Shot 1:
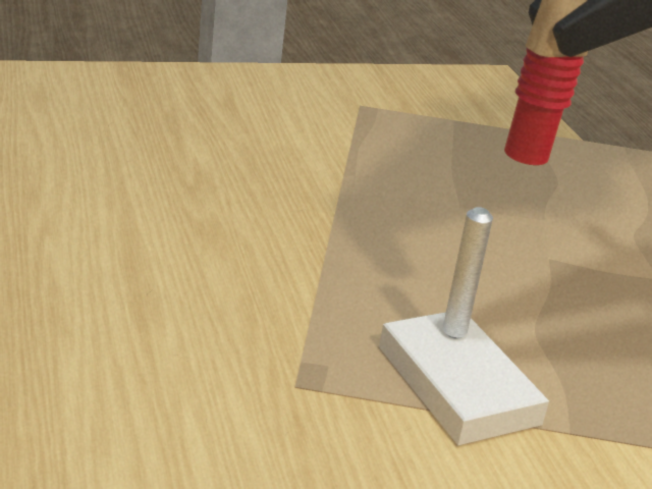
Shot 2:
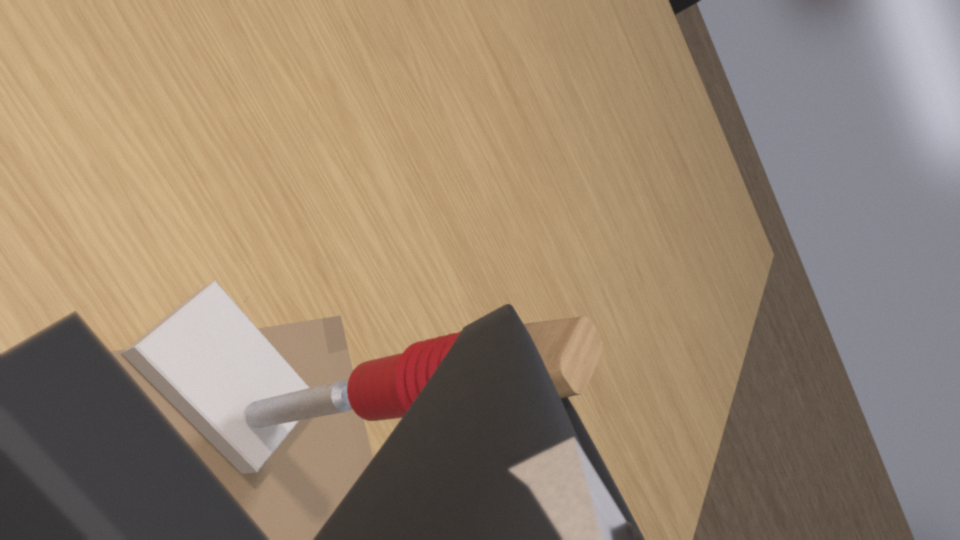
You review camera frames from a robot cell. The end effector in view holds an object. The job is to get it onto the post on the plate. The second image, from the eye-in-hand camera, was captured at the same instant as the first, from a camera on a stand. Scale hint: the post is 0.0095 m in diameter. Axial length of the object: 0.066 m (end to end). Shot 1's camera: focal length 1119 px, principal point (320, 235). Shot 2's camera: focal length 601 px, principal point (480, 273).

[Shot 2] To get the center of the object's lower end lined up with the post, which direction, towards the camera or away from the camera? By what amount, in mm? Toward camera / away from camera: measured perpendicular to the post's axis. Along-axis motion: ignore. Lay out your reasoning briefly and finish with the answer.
Shot 2: leading end at (371, 390), post at (348, 394)
Shot 1: leading end at (526, 155), post at (480, 211)
Let g be the gap along the axis, d the offset away from shot 2's camera, and s the offset downward in shot 2
s ≈ 0.2 mm
In shot 2 it looks 5.9 mm out along the axis: 0.6 g + 0.8 d = 5.9
In shot 1 it looks 22.0 mm out along the axis: 0.89 g - 0.02 d + 0.46 s = 22.0
Solving: g = 24.4 mm, d = -10.9 mm
So: Away, 10.9 mm
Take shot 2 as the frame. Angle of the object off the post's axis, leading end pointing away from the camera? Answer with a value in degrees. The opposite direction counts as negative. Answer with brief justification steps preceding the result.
If it were straight, the object would be seen about 39° from end-on
It's seen about 37° from end-on
Its rear end leans 39 - 37 = 2° towards the camera, so its leading end points away from the camera
So: 2
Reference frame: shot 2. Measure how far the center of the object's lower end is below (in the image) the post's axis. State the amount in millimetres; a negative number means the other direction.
0.2
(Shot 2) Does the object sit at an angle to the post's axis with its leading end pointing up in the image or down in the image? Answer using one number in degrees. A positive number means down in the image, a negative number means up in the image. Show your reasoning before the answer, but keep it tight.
Leading end at (371, 390)
50 mm back along its center line: (517, 365)
If it were straight, that would be at (522, 358)
The difference has a component of 5.4 px down in the image
At about 4.86 px/mm, that's 5.4 / 4.86 = 1.1 mm
Its rear end leans asin(1.1 / 50) = 1° that way, so its leading end points up in the image
So: -1
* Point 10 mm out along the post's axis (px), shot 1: (486, 186)
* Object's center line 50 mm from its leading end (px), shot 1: (565, 17)
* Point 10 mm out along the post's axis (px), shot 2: (369, 390)
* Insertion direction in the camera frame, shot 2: [-0.74, 0.25, 0.62]
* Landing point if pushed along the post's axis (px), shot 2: (317, 402)
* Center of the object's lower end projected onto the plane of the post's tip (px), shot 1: (511, 216)
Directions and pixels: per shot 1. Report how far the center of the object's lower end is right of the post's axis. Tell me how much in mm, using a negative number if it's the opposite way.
11.1
